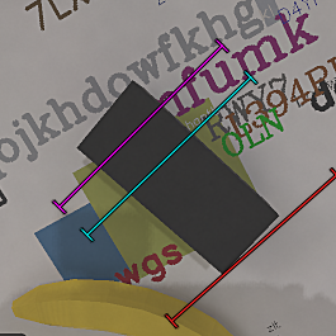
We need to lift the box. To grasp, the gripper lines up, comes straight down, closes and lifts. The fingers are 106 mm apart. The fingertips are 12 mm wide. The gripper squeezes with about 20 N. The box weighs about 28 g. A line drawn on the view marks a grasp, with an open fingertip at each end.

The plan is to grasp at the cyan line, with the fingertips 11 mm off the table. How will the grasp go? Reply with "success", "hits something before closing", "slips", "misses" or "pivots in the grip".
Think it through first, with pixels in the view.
Open fingertips: (87, 234) and (250, 77)
Way in: clear.
The fingers overlap it by 28 mm from their tips.
Width at the pads: 35 mm
Once gripped, the pads press on it about 5° from head-on.
Weight: about 28 g
Center of mass: (181, 177), 11 mm horizontally from the middle of where it's gripped
The pads can hold that.
Answer: success
